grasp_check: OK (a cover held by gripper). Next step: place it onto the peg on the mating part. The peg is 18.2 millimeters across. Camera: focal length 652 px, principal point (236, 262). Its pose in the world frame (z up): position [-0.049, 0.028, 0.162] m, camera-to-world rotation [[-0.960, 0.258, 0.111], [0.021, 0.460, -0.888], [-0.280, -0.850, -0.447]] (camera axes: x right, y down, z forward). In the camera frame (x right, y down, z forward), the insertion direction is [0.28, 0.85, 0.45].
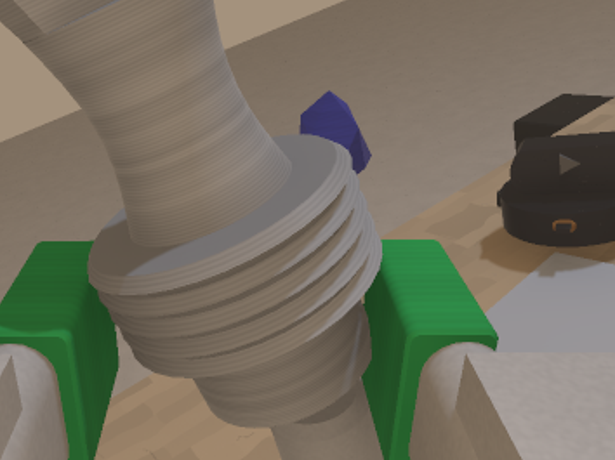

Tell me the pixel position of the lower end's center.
(287, 361)
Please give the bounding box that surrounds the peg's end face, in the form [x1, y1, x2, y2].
[274, 367, 356, 424]
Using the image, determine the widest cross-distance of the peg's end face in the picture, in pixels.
83
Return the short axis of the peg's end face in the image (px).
54
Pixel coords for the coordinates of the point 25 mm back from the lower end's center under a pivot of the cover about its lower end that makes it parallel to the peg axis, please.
(245, 228)
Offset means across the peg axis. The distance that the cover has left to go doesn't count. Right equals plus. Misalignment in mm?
-2.9 mm
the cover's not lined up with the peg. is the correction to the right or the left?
to the right
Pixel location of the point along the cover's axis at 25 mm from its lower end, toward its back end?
(227, 235)
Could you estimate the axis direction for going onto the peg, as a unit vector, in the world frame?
[0.00, 0.00, -1.00]
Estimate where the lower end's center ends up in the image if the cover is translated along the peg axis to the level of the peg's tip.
(298, 398)
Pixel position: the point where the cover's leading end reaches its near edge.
(303, 420)
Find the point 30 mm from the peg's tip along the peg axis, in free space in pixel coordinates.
(269, 241)
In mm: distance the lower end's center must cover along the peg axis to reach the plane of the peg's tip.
8.0 mm
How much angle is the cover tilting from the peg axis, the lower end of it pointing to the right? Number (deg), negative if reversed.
7
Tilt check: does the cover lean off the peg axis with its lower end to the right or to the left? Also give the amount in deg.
7 degrees right
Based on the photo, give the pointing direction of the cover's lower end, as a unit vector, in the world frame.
[-0.12, 0.00, -0.99]
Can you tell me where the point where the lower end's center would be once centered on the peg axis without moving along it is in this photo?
(304, 357)
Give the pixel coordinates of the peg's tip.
(315, 394)
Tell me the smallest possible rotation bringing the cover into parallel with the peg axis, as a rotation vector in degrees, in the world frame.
[0, -7, 0]
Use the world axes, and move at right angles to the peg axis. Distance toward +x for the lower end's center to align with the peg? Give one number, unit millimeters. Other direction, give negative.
-2.9
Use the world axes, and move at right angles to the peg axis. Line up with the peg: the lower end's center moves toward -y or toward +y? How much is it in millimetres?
0.0 mm
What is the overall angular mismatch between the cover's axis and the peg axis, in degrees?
7
